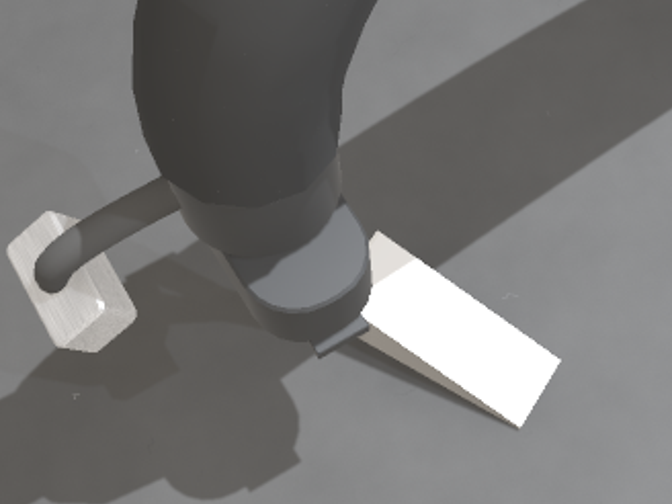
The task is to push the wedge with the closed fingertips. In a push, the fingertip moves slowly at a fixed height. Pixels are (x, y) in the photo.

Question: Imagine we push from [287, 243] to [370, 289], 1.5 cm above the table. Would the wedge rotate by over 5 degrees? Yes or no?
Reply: No
